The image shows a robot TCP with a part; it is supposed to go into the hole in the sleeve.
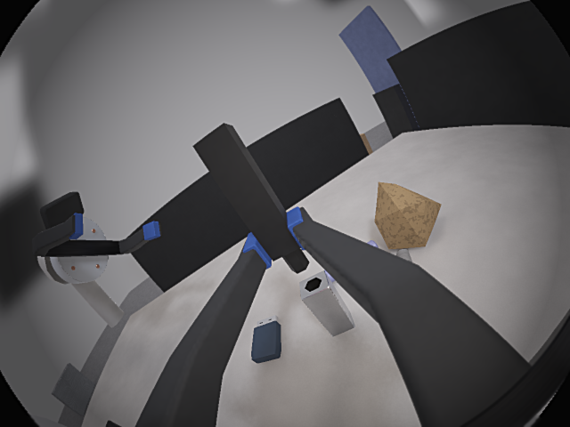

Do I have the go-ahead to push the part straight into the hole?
Yes. It's lined up and straight, so slide it straight in.

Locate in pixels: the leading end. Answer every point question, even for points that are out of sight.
[301, 266]

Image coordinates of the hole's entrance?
[313, 284]

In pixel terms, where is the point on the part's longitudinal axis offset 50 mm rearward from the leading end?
[248, 189]

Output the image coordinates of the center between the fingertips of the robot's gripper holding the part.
[279, 231]

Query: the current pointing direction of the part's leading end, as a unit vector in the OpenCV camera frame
[0.51, 0.80, 0.31]

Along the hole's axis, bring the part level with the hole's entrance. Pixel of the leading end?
[313, 284]

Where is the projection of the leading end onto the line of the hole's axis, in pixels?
[301, 266]
